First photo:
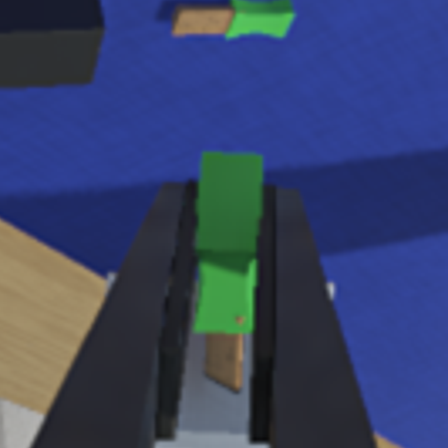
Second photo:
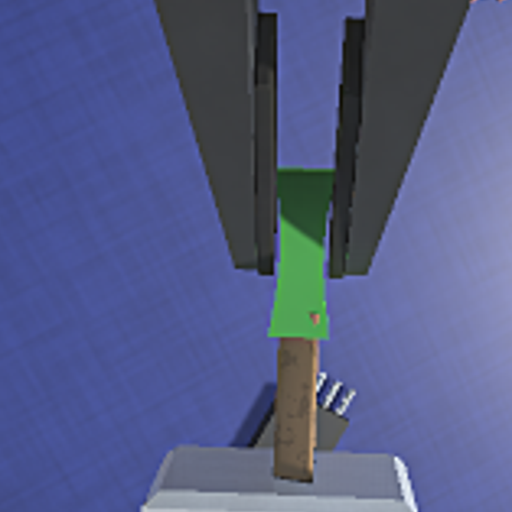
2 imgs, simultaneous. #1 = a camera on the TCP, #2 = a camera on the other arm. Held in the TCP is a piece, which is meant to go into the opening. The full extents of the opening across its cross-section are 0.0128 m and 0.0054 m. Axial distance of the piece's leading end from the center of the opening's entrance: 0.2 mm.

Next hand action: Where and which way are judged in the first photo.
It's lined up and straight, so guide it straight in.
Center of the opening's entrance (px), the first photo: (224, 348)
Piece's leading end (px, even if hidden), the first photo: (224, 348)
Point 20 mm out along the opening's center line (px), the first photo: (227, 279)
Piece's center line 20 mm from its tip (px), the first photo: (226, 279)
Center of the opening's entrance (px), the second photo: (293, 469)
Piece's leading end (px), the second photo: (293, 468)
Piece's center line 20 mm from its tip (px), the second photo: (299, 319)
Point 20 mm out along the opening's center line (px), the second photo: (300, 320)
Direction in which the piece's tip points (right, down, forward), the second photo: [-0.05, 0.99, 0.16]
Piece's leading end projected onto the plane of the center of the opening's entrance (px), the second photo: (293, 469)
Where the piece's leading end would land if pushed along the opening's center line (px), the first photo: (224, 349)
